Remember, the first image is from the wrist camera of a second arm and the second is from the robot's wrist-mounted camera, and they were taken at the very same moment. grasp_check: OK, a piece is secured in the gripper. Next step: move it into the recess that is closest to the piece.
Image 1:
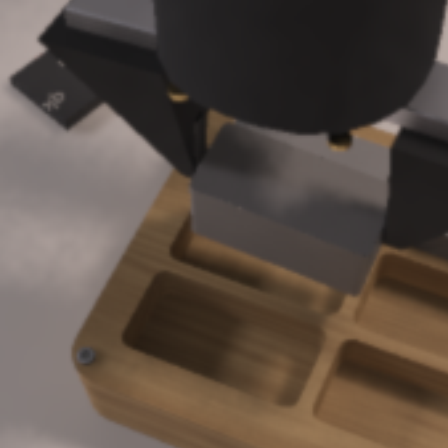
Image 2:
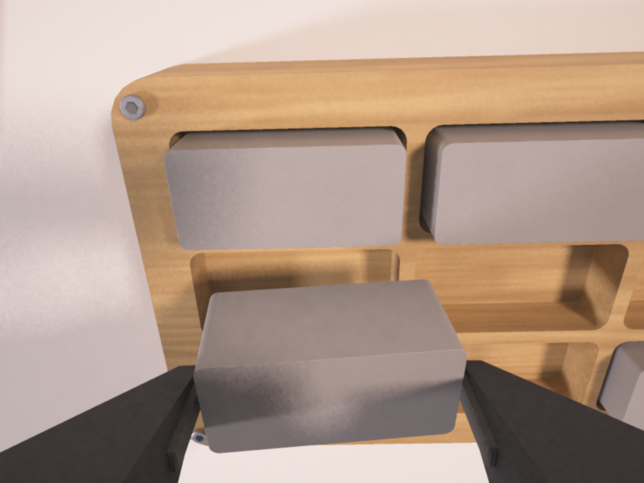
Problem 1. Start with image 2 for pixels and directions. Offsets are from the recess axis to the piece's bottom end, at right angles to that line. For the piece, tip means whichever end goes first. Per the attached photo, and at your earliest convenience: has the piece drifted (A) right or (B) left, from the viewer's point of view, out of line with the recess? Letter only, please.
A
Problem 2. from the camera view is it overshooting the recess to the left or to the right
to the right
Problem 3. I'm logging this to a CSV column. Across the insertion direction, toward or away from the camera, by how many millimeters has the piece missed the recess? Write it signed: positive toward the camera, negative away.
0.8
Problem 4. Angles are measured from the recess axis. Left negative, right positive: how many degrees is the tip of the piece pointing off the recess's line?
-4.8°
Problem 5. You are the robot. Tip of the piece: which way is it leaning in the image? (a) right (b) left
b
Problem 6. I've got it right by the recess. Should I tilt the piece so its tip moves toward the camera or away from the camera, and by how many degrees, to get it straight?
Tip away from the camera, 2.2°
